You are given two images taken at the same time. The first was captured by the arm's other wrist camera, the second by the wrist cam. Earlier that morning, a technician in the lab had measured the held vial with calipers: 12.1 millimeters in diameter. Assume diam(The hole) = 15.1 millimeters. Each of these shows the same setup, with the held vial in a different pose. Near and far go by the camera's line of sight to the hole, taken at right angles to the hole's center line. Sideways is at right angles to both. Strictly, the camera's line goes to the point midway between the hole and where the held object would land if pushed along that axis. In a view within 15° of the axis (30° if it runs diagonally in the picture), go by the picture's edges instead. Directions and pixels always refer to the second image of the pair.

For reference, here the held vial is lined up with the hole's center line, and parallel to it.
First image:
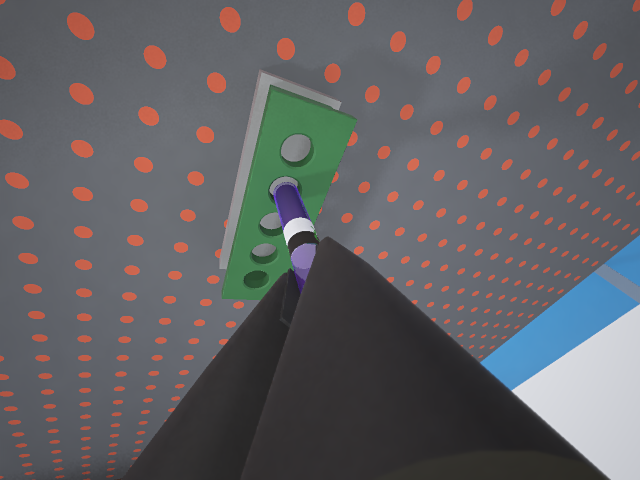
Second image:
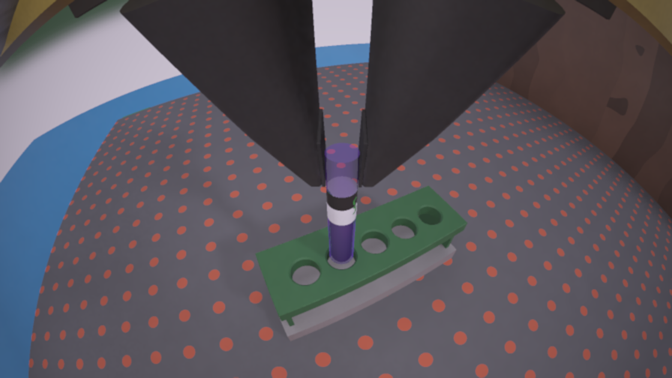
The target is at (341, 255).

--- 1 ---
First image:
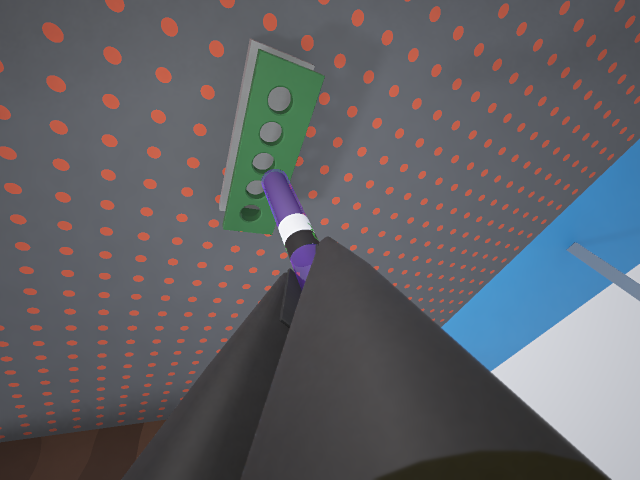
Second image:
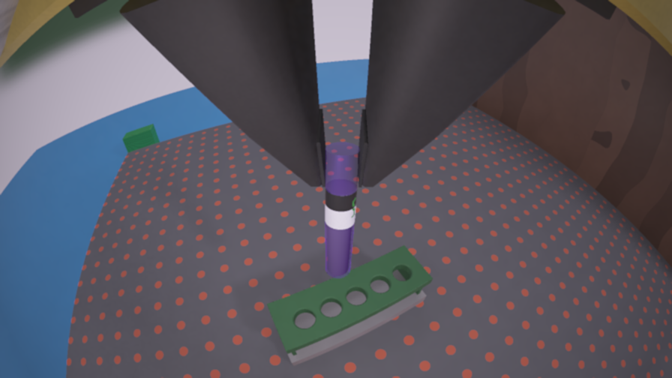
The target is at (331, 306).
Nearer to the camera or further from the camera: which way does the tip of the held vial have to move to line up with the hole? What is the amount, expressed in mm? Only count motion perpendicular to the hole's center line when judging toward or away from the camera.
9 mm further
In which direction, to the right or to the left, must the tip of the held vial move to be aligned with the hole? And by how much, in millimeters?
5 mm left
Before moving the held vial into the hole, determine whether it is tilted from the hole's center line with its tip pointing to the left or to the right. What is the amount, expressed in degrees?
2.5° left
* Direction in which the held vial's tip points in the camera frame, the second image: [-0.03, 0.85, 0.52]
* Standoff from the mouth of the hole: 63 mm

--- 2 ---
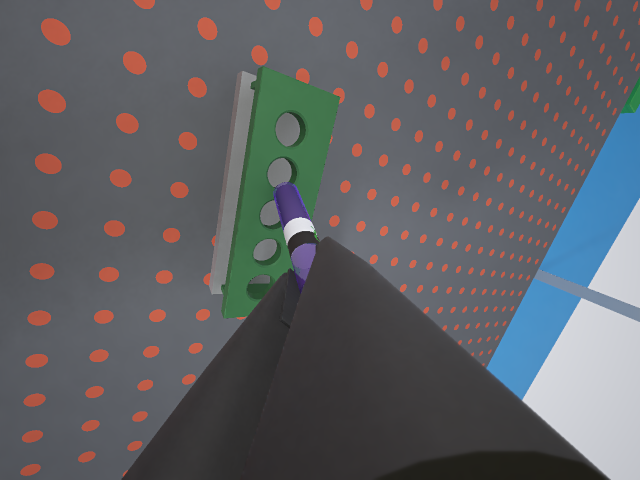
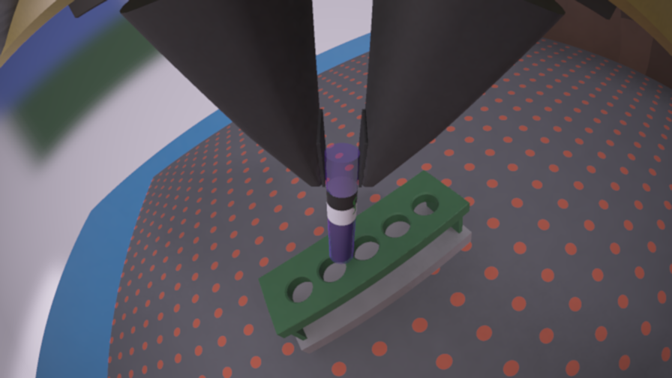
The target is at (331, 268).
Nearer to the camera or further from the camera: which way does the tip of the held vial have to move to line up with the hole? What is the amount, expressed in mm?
2 mm nearer
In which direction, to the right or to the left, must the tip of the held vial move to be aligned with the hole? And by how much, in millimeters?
8 mm left
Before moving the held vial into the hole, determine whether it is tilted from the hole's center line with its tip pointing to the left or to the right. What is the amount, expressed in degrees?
17.5° left
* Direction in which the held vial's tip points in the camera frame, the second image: [0.00, 0.74, 0.67]
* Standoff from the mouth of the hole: 2 mm

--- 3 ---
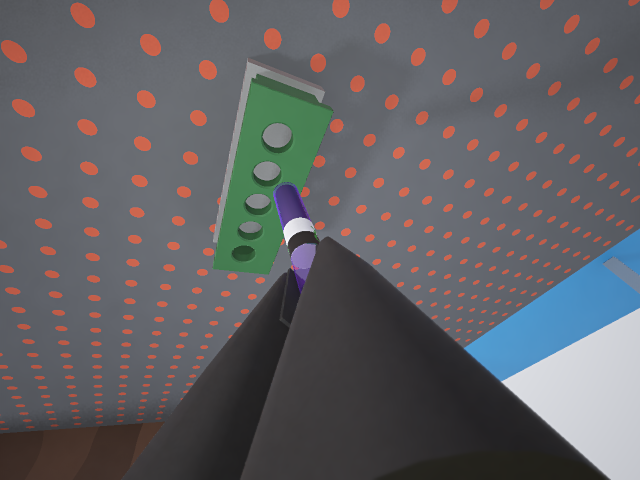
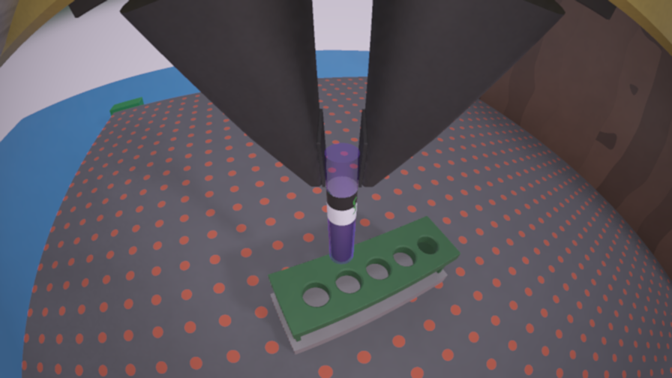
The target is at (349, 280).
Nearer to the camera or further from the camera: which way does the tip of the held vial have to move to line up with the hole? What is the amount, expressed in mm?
3 mm nearer
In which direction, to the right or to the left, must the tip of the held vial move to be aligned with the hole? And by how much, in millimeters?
7 mm right
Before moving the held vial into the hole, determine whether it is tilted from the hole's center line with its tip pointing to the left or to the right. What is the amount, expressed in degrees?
5.2° right
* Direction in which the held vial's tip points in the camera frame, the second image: [0.00, 0.74, 0.67]
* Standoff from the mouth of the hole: 20 mm

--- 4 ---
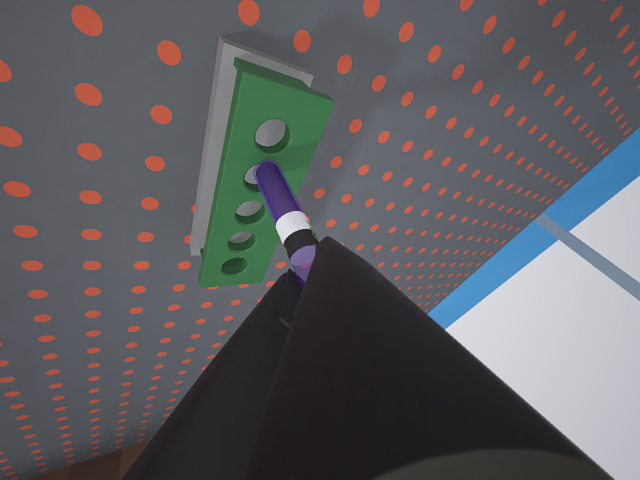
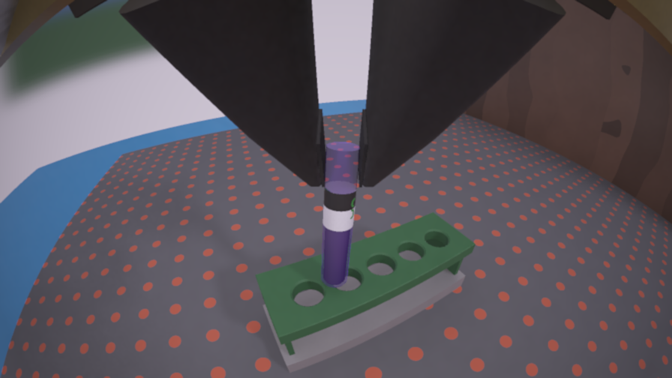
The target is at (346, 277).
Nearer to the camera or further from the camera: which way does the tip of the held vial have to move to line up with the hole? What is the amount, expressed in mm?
4 mm further
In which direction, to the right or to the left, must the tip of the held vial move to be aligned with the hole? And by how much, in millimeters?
6 mm right
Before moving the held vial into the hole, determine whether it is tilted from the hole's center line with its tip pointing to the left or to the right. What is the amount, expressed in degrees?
3.8° left
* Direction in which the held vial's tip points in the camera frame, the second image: [-0.06, 0.91, 0.41]
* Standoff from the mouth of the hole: 3 mm
